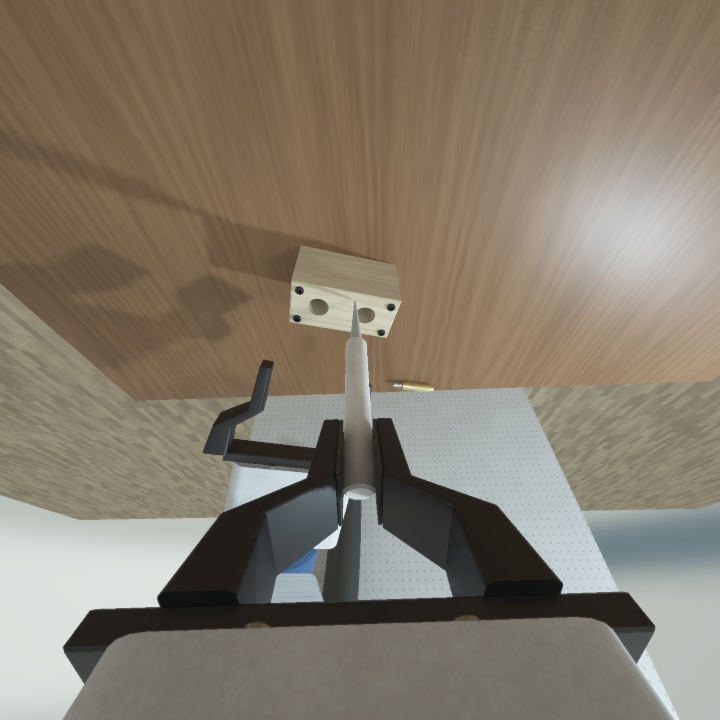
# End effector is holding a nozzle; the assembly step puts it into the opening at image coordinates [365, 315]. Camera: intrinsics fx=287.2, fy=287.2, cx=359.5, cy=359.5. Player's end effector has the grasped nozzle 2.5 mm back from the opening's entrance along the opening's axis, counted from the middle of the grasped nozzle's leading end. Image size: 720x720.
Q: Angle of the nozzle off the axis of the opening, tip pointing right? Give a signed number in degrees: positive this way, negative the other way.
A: -1

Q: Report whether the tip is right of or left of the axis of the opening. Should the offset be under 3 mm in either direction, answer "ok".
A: left

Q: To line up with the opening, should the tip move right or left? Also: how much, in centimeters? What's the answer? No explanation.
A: right, 0.65 cm

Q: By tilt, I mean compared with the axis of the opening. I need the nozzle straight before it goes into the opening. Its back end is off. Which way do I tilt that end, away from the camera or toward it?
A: Away from the camera.

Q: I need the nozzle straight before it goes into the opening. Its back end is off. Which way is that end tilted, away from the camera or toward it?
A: Toward the camera.

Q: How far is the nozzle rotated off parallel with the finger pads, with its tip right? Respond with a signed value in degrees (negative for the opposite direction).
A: 0

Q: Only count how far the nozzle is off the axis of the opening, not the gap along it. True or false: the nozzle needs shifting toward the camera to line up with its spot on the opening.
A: False

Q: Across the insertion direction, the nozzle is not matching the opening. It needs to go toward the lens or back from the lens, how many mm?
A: Back from the lens, 13.3 mm.
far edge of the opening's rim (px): (364, 323)
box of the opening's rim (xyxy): [354, 307, 375, 323]
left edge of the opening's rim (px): (354, 315)
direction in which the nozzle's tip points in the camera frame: [-0.02, -0.67, 0.74]
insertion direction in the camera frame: [0.00, -0.75, 0.66]
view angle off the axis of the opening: 40 degrees
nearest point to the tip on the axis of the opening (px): (365, 317)
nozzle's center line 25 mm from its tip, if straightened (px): (354, 328)
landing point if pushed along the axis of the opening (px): (355, 299)
